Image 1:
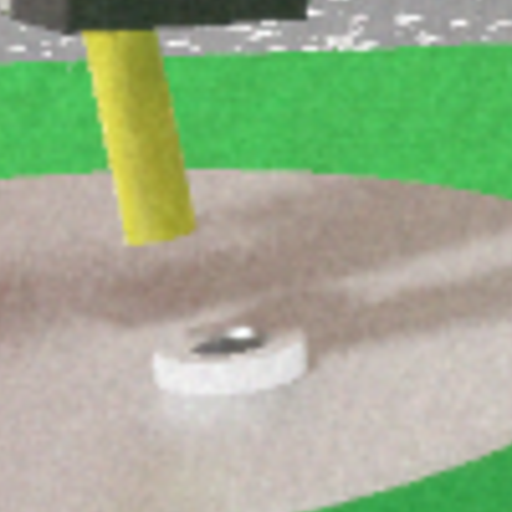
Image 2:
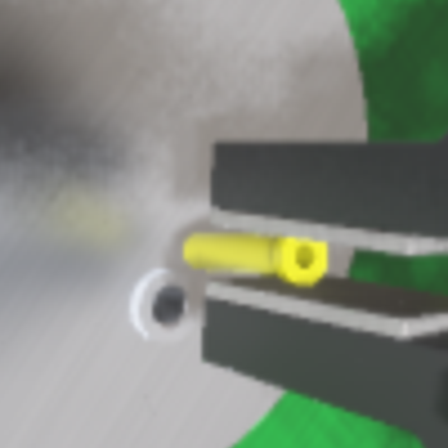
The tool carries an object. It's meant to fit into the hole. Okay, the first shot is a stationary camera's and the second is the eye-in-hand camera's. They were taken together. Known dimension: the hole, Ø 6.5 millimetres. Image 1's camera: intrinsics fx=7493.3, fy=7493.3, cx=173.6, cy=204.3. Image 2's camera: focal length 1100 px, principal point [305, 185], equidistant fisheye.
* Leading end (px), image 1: [162, 234]
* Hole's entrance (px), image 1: [228, 342]
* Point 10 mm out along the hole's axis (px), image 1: [216, 224]
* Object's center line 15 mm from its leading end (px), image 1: [125, 60]
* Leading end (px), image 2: [199, 250]
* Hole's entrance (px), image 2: [170, 307]
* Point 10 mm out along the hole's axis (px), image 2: [203, 317]
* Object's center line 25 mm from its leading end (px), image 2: [287, 255]
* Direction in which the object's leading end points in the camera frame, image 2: [-0.59, 0.02, 0.81]
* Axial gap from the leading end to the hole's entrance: 7.2 mm
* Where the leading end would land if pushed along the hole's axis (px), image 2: [175, 245]
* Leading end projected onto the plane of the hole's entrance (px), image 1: [170, 317]

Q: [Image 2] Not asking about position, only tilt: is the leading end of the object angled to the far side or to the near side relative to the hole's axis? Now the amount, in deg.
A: Far side, 5.0 degrees

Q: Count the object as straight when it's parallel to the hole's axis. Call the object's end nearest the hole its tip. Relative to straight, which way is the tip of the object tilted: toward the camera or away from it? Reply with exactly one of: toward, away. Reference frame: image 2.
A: away

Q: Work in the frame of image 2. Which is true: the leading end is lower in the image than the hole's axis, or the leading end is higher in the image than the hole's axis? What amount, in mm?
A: Higher, 10.3 mm

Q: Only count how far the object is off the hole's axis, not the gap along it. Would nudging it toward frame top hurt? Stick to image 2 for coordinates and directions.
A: Yes

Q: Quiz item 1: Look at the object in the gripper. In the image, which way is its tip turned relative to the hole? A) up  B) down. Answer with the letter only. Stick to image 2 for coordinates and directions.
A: B

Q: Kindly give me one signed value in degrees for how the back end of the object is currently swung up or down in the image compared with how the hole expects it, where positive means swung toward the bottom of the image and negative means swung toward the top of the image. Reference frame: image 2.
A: -4.5°
